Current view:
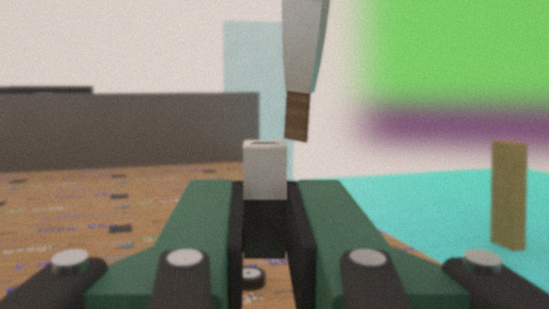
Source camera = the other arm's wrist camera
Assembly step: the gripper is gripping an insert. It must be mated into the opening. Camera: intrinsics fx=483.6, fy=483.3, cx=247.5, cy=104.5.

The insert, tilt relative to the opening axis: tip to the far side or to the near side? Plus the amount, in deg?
0°
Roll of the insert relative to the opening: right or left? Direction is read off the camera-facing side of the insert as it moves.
left
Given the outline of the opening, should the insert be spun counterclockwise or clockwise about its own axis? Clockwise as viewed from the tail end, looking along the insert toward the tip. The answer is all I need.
counterclockwise
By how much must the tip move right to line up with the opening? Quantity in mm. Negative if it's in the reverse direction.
-6.9
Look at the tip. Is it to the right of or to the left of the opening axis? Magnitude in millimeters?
right, 6.9 mm
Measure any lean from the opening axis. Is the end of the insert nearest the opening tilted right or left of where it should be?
left
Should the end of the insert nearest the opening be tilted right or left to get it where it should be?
right
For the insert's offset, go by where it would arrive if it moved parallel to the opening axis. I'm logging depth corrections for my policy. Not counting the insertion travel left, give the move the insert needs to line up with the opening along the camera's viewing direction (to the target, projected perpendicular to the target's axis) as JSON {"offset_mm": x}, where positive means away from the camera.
{"offset_mm": -2.0}
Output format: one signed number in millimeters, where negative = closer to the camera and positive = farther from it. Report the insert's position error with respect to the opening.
2.0
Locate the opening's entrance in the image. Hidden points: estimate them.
(265, 143)
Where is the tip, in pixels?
(296, 140)
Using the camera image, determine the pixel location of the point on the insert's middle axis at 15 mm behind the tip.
(301, 72)
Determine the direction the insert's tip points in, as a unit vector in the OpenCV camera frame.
[-0.04, 0.98, 0.19]
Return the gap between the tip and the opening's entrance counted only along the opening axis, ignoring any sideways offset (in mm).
0.2 mm
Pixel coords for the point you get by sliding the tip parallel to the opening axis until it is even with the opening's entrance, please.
(296, 141)
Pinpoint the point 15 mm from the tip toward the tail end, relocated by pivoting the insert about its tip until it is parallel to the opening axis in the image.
(298, 72)
